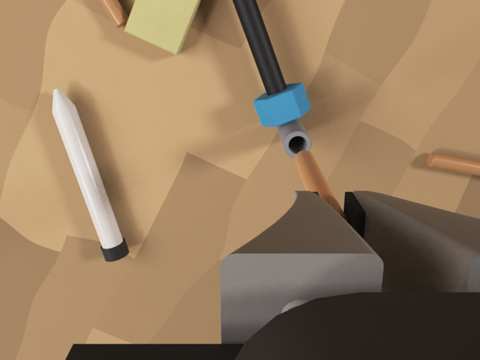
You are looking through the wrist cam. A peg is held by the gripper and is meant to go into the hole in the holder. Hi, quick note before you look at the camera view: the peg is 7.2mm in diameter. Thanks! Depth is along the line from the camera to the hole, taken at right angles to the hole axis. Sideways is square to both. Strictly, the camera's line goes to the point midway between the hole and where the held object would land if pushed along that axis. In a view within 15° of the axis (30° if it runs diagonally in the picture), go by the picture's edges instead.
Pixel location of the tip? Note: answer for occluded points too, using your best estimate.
[304, 158]

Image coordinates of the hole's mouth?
[297, 145]

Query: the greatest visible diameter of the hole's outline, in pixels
19 px

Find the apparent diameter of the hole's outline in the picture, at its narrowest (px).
18 px

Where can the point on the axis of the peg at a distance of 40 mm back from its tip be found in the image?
[320, 195]

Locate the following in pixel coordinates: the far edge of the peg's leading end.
[307, 165]

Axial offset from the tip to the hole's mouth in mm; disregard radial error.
20.9 mm

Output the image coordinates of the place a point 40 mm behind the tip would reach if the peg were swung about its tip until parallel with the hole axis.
[320, 195]

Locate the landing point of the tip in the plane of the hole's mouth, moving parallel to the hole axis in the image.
[298, 145]

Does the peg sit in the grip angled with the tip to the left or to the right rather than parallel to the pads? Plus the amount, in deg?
0 degrees

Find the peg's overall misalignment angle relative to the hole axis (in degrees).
0 degrees
